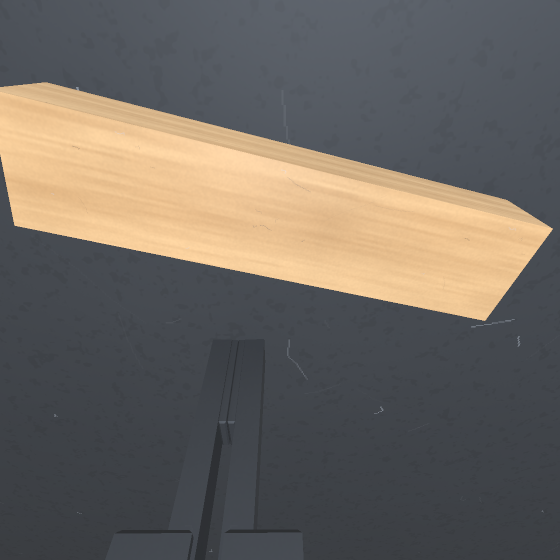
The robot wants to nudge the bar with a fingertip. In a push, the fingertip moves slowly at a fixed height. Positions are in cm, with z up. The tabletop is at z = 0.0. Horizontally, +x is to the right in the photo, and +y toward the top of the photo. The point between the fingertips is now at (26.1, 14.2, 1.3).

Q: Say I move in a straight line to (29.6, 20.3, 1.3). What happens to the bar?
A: It slides, and turns counterclockwise by about 20° (seen from above).

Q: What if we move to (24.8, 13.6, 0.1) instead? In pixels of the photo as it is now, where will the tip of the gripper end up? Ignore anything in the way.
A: (212, 340)

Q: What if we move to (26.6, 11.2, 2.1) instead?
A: (253, 416)

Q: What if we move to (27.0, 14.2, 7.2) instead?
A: (251, 524)
